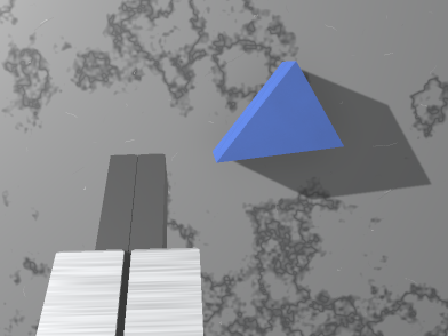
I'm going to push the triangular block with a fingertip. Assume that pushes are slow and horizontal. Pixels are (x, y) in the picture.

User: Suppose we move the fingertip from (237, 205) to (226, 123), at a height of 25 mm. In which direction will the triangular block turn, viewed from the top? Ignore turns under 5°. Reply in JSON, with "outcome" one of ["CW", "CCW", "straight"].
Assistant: {"outcome": "CW"}
